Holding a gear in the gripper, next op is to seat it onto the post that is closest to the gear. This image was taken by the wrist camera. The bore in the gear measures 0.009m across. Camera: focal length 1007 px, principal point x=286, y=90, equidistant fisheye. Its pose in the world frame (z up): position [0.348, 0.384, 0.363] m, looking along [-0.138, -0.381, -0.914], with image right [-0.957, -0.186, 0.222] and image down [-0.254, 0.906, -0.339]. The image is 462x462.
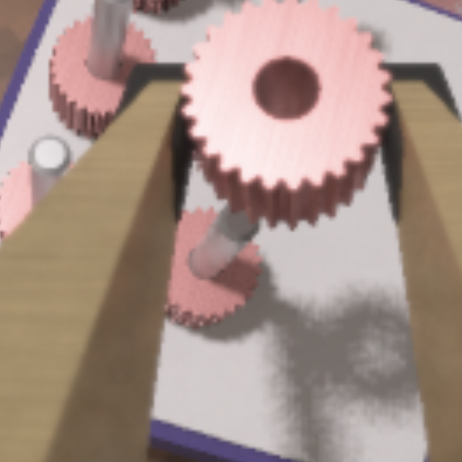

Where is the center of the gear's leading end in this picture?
x=286, y=142

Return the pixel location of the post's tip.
x=240, y=220

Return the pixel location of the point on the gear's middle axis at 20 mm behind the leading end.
x=286, y=94

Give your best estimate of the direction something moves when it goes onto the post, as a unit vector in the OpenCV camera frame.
[-0.22, 0.34, 0.91]

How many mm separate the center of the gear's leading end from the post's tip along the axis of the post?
47.2 mm

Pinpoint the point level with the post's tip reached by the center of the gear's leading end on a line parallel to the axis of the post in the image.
x=232, y=213

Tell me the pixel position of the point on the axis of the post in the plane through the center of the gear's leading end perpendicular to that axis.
x=296, y=151

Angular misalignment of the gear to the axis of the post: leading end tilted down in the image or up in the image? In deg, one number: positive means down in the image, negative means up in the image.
+1

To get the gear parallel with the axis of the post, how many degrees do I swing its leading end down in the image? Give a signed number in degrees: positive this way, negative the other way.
-1

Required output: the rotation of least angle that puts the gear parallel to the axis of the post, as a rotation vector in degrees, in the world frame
[1, -13, 0]

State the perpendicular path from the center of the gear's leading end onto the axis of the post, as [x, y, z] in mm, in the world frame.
[-1.8, 0.9, 0.0]

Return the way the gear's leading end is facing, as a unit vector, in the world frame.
[-0.22, -0.02, -0.97]

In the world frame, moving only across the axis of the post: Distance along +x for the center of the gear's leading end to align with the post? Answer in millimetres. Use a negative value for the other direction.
-1.8

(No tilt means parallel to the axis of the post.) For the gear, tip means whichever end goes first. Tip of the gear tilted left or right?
Right

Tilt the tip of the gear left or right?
Left

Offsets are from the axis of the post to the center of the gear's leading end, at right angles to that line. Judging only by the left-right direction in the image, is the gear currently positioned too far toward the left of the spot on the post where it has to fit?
Yes

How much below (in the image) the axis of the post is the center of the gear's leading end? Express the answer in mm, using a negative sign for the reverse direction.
-1.3

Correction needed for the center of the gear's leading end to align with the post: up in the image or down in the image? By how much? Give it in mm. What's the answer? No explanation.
Down, 1.3 mm
